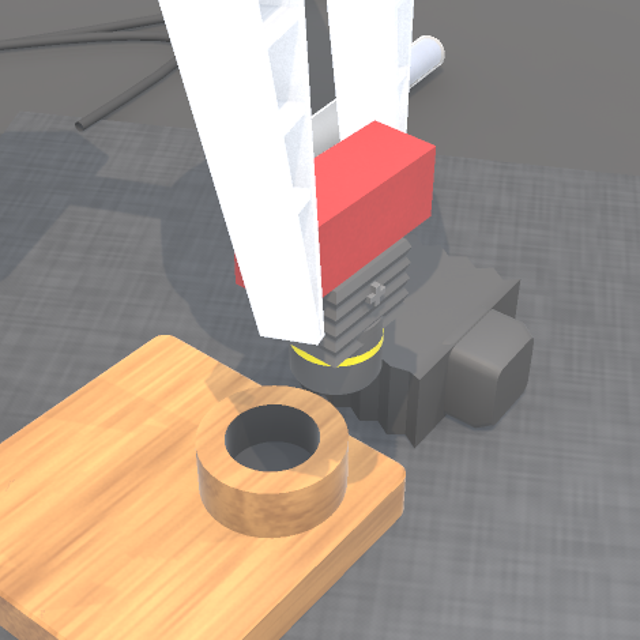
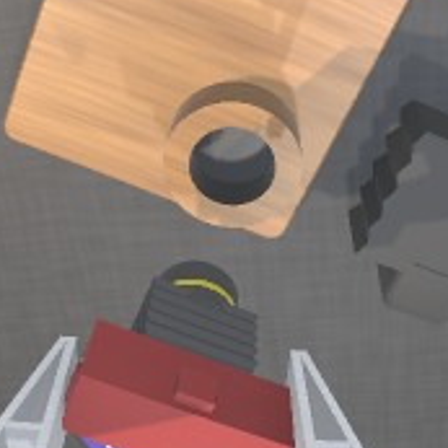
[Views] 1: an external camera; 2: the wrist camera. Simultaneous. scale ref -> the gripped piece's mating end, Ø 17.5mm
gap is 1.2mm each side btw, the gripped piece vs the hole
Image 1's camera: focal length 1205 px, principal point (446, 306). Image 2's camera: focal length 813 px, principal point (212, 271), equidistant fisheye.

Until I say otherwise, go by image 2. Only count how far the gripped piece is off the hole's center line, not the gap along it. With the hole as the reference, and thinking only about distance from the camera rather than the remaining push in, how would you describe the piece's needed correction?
Closer to the camera
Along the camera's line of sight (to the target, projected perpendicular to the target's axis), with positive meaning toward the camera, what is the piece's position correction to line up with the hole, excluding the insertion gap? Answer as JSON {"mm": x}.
{"mm": 15.7}
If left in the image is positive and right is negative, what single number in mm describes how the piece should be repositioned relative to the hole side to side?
-4.3 mm
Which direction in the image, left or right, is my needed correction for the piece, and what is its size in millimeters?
Right, 4.3 mm
